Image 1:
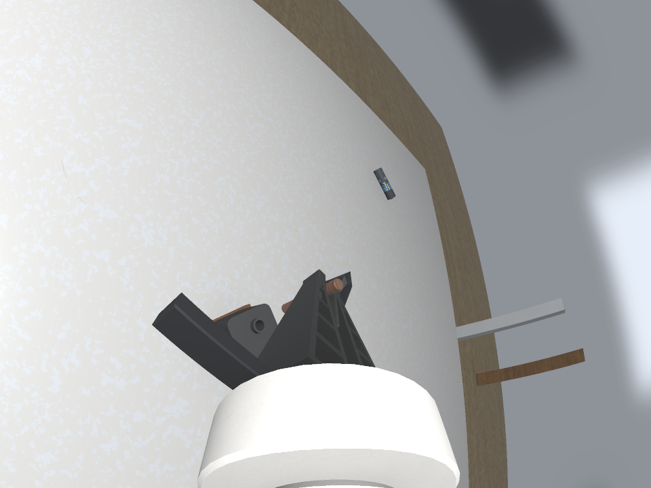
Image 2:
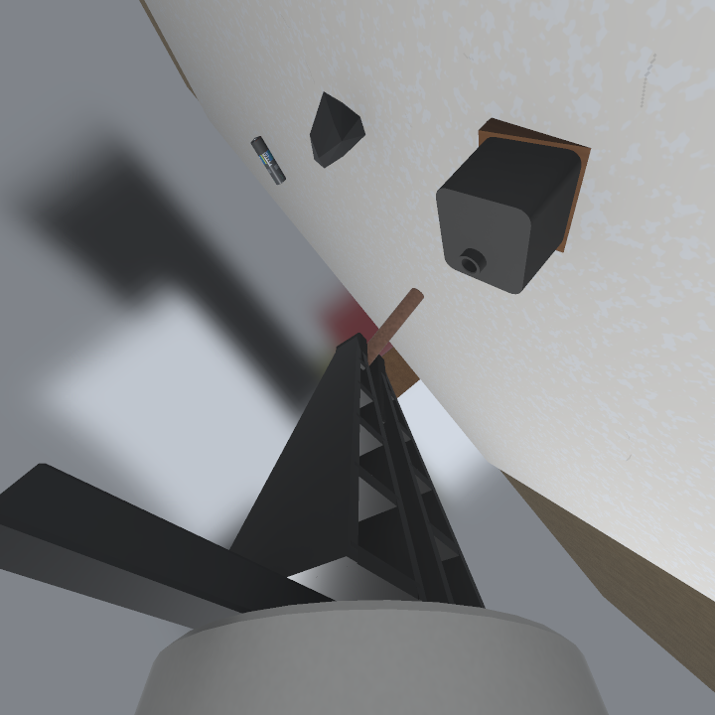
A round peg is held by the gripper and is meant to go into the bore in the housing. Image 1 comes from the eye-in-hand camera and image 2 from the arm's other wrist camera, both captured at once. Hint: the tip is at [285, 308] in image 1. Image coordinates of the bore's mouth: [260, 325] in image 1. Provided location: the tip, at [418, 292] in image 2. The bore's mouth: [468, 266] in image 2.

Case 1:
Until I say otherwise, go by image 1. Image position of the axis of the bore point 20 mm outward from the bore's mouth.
[277, 322]
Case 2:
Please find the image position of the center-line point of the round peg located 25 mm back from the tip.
[309, 297]
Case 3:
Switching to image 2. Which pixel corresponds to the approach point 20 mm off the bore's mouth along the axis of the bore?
[434, 304]
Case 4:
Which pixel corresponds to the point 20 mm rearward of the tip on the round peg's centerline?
[386, 331]
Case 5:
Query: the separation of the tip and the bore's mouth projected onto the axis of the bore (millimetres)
16.2 mm
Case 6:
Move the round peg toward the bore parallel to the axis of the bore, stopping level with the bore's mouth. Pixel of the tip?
[443, 263]
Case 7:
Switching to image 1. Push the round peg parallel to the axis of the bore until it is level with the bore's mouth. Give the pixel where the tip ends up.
[271, 311]
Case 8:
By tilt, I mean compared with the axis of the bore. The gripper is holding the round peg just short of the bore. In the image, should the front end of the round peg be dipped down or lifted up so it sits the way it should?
up
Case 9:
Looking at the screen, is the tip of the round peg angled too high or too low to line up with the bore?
Too low
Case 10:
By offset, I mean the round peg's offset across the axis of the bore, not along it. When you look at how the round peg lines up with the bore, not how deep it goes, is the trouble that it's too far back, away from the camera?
Yes
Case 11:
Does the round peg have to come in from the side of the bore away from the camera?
Yes
